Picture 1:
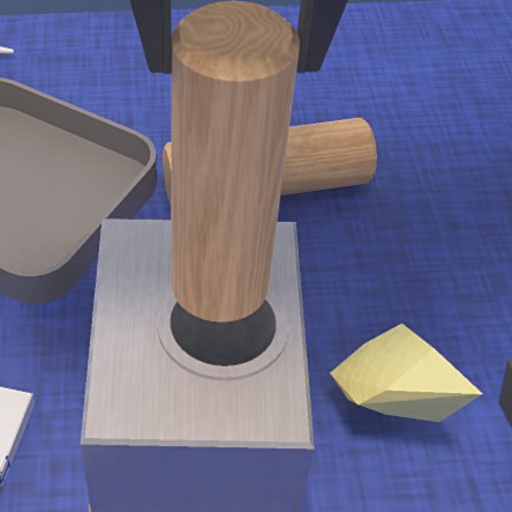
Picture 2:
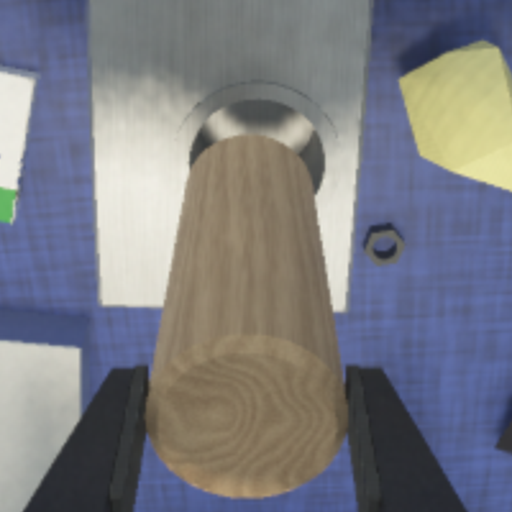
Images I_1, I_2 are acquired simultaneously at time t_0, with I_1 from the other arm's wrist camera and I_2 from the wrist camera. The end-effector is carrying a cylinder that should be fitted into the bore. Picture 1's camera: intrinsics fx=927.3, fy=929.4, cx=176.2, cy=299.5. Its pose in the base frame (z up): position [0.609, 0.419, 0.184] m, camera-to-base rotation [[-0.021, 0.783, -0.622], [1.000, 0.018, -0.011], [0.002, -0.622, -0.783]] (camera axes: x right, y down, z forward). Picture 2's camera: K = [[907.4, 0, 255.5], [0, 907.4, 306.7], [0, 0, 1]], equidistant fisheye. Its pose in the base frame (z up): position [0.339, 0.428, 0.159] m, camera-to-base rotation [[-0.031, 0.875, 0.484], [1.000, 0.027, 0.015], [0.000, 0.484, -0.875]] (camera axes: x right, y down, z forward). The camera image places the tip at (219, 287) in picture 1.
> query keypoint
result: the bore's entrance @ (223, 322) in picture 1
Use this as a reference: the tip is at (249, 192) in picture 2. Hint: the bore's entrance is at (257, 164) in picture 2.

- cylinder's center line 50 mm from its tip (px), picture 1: (226, 173)
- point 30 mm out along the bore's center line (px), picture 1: (227, 264)
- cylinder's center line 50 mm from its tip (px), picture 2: (248, 287)
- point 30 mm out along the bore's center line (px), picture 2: (257, 208)
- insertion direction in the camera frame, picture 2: [0.00, -0.48, 0.88]
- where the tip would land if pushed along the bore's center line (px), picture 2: (249, 165)
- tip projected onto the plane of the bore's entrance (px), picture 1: (217, 322)
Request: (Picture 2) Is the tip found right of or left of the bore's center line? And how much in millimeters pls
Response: left, 1.9 mm
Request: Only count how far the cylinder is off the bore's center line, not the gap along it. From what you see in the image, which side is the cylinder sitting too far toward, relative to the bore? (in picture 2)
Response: The left
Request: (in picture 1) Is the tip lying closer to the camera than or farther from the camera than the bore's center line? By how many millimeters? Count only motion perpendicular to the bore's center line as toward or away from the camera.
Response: closer, 0.4 mm
